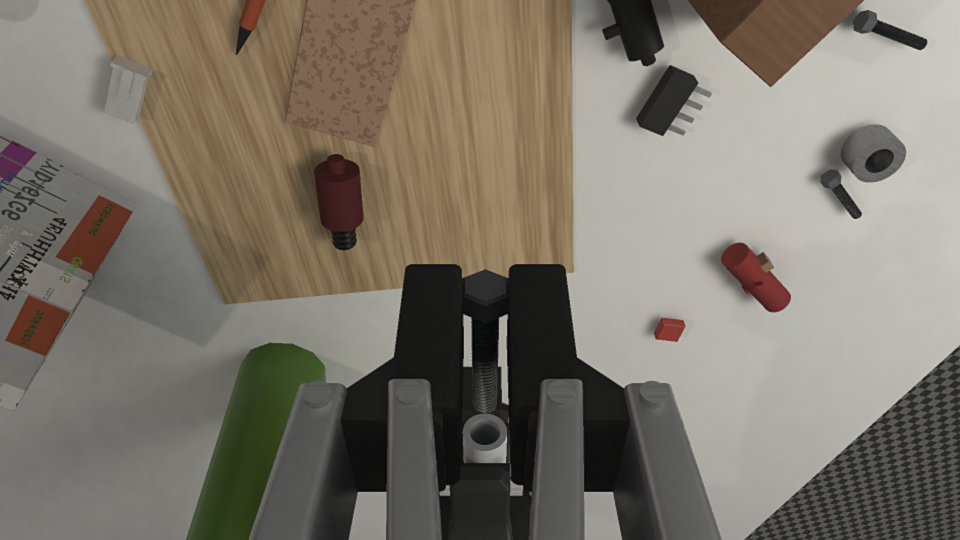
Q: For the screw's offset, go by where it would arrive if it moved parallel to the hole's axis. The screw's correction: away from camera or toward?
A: Toward the camera.

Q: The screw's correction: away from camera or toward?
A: Toward the camera.

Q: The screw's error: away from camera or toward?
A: Away from the camera.
